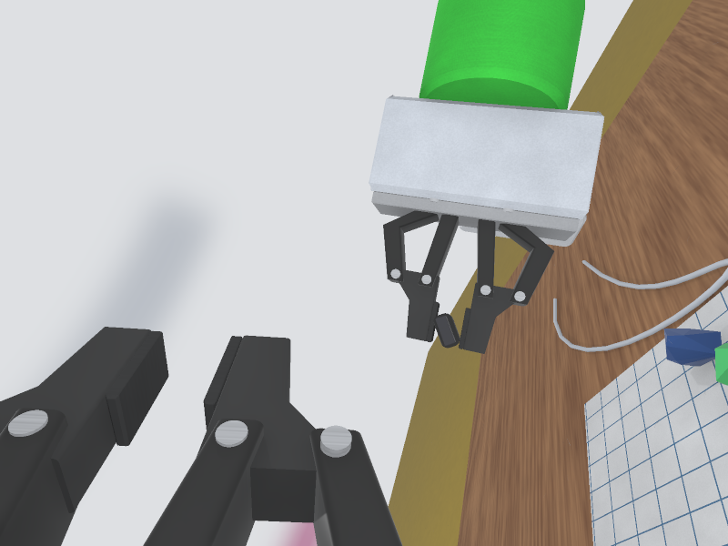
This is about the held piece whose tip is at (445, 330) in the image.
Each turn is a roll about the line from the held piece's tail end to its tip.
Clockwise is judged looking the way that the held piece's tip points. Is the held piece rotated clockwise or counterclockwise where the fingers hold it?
Clockwise
